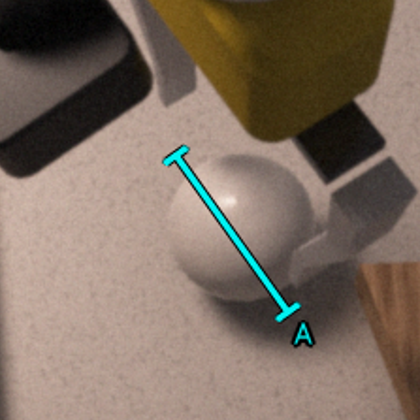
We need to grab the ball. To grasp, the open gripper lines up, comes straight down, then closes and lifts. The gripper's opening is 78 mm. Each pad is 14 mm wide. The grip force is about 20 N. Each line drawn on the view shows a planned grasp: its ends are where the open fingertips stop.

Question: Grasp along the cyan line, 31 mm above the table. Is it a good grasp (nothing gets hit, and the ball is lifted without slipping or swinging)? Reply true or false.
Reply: true
